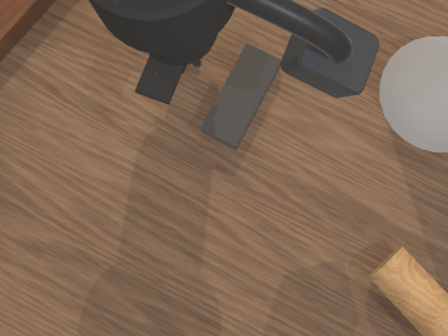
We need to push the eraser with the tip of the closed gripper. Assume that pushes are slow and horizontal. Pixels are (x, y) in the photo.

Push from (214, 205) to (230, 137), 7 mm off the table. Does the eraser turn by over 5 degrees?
No.
